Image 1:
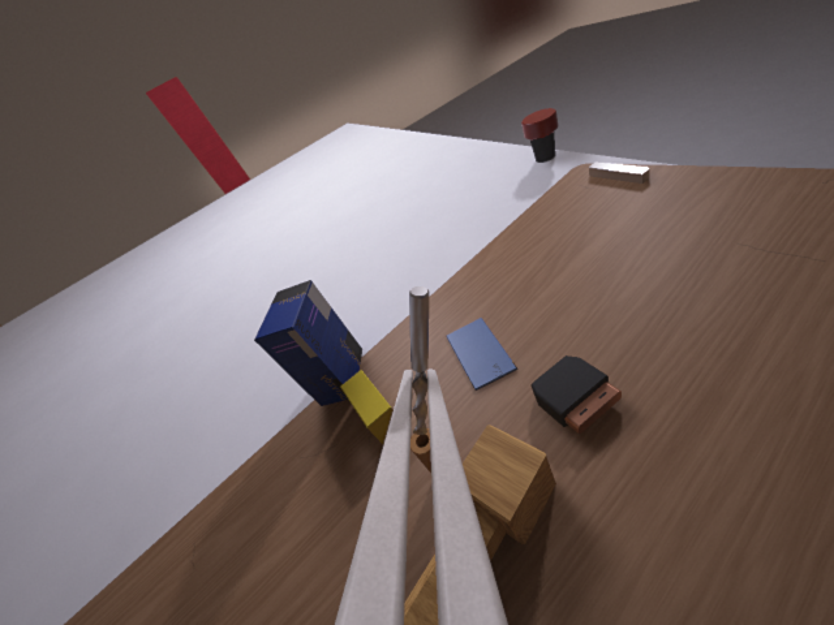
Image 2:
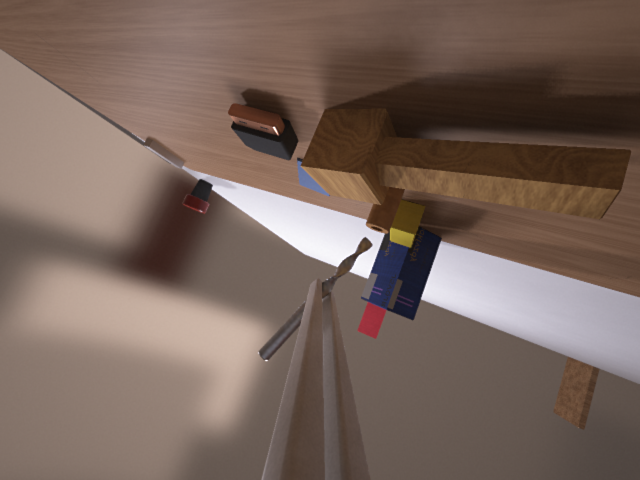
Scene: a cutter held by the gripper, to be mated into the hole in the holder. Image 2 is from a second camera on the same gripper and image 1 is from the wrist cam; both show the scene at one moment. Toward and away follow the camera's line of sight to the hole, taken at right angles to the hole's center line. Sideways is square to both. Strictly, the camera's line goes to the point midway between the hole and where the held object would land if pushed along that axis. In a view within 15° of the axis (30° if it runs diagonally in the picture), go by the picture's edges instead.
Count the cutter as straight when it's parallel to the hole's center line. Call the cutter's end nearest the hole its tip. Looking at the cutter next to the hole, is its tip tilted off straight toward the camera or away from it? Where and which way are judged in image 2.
Its tip is tilted off away from the camera.

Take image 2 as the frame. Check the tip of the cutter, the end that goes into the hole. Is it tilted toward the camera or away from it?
Away from it

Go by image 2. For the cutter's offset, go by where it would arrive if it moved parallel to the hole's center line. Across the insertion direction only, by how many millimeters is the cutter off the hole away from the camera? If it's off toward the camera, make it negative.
-1 mm

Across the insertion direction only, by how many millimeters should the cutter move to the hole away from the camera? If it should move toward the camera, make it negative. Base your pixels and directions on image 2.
+1 mm

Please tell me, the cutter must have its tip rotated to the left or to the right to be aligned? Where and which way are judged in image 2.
To the left.

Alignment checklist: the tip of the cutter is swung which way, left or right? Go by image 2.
right

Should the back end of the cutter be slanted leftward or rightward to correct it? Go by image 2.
It should be slanted rightward.

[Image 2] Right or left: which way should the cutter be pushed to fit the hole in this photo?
It should be pushed to the right.
